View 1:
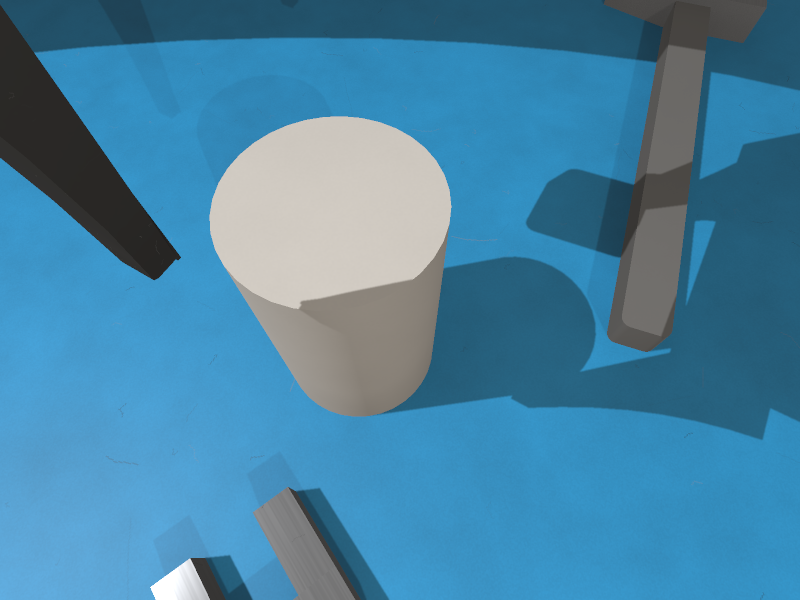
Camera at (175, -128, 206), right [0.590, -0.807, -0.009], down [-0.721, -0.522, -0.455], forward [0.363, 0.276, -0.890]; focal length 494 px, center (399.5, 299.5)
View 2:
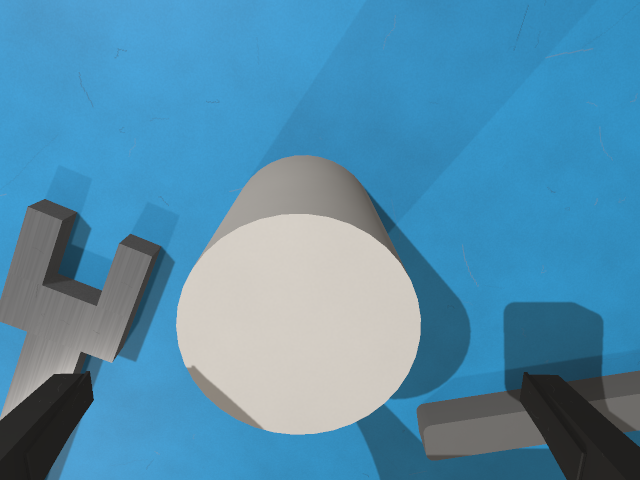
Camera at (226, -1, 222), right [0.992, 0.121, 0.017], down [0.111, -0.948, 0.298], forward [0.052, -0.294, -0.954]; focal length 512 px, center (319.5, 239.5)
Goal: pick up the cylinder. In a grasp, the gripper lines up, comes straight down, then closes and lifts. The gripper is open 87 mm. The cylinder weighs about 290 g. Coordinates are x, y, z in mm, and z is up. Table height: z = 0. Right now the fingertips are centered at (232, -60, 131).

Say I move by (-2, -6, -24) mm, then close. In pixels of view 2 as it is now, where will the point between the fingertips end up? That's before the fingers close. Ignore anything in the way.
(297, 350)

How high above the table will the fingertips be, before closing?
107 mm

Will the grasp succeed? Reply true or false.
false

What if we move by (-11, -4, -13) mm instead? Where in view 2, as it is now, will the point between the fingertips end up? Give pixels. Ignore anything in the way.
(258, 361)

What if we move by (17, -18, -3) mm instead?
(375, 459)

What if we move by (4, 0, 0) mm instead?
(329, 387)

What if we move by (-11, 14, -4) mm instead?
(263, 310)
